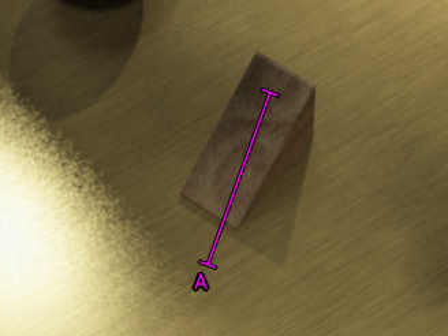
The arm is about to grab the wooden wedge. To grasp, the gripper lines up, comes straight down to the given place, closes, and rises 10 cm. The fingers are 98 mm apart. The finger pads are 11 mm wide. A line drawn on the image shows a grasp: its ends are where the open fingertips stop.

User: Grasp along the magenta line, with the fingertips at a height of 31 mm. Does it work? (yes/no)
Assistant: no
